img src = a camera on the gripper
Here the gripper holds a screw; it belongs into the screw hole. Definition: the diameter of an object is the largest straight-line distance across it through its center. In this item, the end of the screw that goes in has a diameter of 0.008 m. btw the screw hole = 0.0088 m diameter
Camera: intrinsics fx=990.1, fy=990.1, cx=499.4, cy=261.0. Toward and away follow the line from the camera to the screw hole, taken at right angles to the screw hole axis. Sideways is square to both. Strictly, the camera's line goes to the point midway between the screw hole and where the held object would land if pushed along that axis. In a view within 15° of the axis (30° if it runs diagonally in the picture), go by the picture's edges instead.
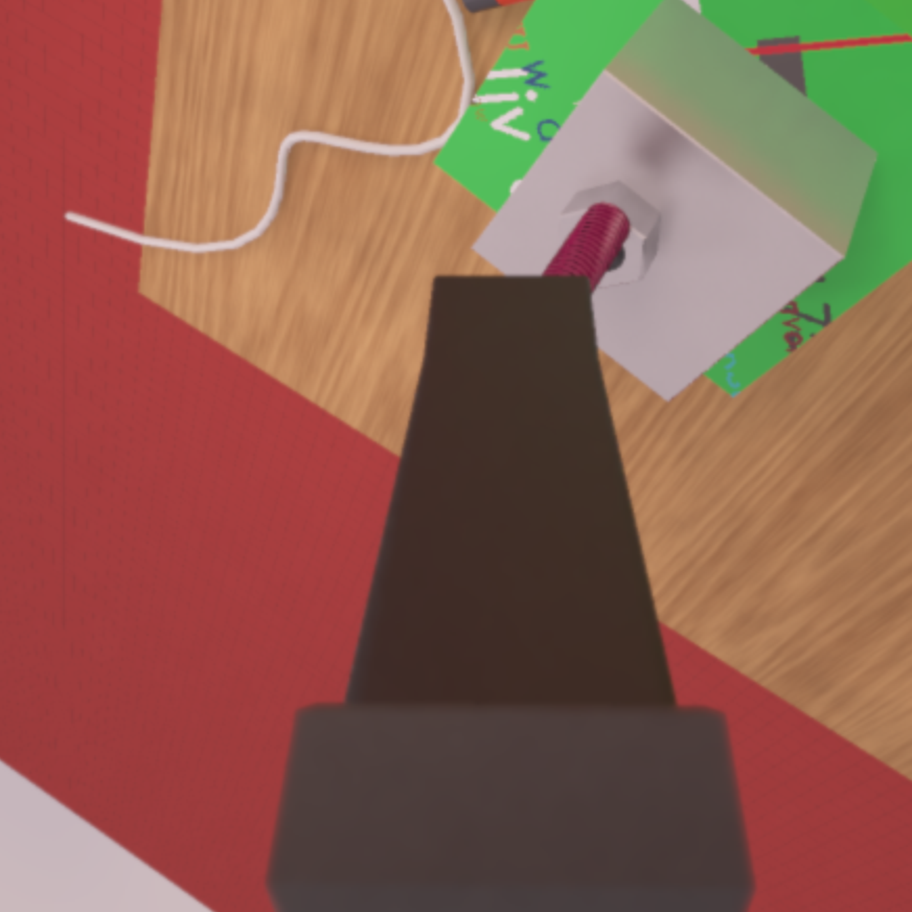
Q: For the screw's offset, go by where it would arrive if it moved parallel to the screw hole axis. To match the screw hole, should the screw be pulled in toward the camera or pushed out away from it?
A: Pushed out
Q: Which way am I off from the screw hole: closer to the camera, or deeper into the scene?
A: Closer to the camera.
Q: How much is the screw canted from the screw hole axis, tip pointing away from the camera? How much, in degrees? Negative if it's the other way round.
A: 0.0
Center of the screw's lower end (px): [608, 222]
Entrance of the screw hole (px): [599, 249]
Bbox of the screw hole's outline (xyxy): [574, 226, 625, 271]
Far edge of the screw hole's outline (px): [588, 266]
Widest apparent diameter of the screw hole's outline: 54 px
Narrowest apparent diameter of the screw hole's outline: 41 px
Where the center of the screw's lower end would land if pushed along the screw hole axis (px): [610, 218]
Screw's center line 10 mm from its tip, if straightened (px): [585, 257]
